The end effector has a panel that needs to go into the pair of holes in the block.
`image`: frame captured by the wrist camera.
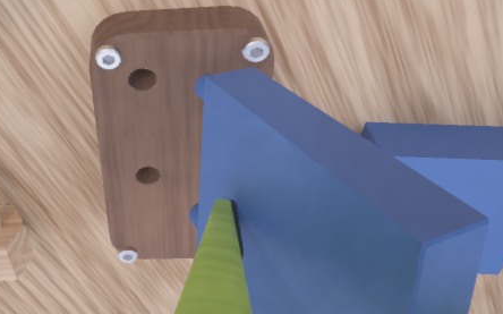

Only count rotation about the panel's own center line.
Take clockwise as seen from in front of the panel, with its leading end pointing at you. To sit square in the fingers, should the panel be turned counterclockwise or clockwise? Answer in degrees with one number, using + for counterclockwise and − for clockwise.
4

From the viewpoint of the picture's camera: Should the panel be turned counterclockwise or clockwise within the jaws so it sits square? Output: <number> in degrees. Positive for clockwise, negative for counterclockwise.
4

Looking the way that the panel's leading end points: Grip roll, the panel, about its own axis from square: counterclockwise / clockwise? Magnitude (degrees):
counterclockwise, 4°
